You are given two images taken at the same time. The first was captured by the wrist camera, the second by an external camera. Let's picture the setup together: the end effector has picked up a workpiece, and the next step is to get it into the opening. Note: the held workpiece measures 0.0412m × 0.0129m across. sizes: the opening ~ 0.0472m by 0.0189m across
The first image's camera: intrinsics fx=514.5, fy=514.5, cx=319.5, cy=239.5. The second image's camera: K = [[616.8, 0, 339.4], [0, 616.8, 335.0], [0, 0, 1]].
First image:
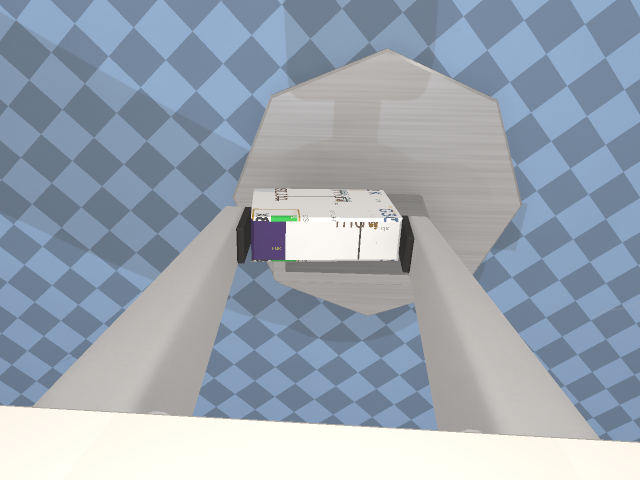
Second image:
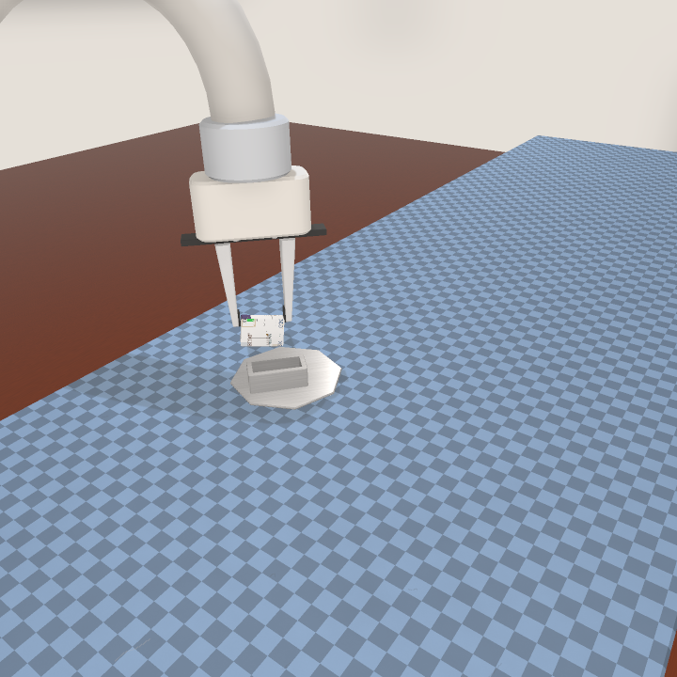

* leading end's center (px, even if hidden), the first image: (318, 207)
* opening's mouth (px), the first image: (349, 251)
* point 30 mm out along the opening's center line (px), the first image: (350, 300)
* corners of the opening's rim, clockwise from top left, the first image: (284, 227), (417, 230), (411, 275), (285, 271)
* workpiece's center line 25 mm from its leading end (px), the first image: (325, 236)
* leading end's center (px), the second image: (261, 344)
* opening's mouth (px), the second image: (276, 364)
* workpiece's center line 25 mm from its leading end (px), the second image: (262, 320)
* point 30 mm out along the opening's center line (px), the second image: (274, 337)
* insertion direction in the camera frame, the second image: [0.01, 0.86, 0.50]
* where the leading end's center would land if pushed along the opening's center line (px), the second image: (262, 353)
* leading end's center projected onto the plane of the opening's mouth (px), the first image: (319, 193)

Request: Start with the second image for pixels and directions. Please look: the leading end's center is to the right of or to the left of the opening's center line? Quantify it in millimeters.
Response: left, 12.7 mm

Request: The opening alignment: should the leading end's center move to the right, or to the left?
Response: right

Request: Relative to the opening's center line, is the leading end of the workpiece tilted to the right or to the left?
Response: left

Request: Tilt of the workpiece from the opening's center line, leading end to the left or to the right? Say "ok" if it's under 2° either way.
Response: left

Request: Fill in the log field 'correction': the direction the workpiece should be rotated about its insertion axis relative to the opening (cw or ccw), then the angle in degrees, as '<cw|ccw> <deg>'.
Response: ccw 2

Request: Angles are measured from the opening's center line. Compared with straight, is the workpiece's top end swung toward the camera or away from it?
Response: The top end is swung away from the camera.

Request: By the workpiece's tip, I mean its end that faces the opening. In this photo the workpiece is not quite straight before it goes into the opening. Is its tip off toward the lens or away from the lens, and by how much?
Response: Toward the lens, 8°

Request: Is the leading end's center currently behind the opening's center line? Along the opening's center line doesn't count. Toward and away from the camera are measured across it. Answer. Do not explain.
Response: yes

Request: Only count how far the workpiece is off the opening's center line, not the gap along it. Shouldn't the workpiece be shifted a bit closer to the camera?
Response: Yes
